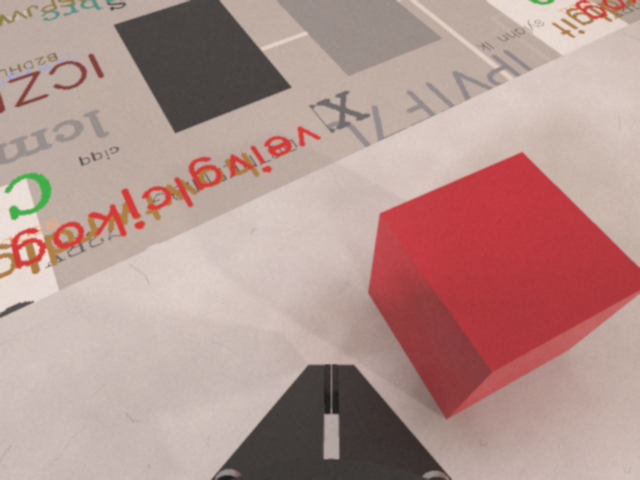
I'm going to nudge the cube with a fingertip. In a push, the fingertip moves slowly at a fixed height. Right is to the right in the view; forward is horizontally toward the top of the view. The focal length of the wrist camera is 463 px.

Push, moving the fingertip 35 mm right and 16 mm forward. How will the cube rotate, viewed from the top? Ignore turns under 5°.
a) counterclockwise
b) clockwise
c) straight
c

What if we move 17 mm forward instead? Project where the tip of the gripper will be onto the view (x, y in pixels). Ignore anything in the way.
(330, 326)

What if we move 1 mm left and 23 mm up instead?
(328, 350)
